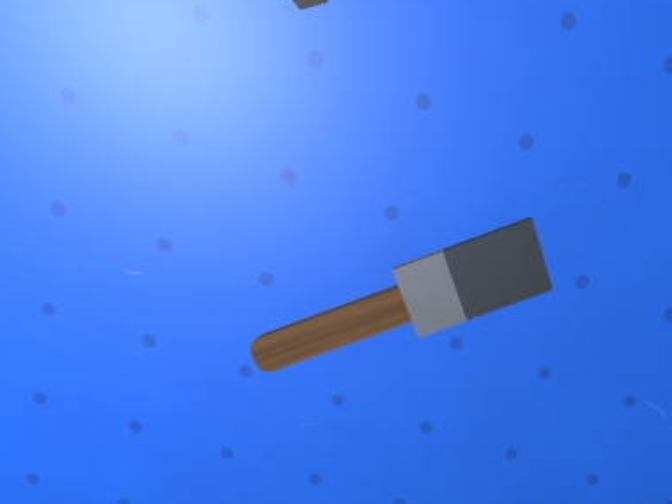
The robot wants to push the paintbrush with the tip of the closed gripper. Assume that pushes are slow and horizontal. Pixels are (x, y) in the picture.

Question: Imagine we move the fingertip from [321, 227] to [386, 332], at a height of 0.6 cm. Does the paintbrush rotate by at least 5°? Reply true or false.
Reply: true
